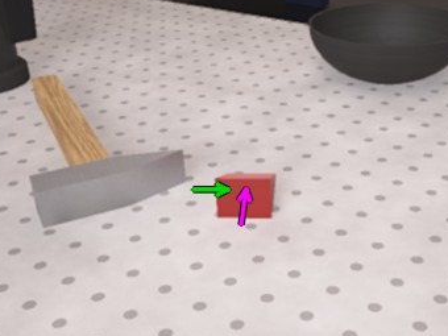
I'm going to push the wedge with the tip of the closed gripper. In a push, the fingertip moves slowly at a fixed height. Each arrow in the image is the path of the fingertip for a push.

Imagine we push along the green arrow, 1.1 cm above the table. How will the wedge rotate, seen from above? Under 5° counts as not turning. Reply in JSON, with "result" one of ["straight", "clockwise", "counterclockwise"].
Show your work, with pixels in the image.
The push goes from (193, 189) to (227, 189).
In the image, it goes mostly right.
The center of mass is at (246, 189).
The push's line passes through the center of mass.
Pushing right, through the center of mass, slides it with almost no turn.
Answer: {"result": "straight"}
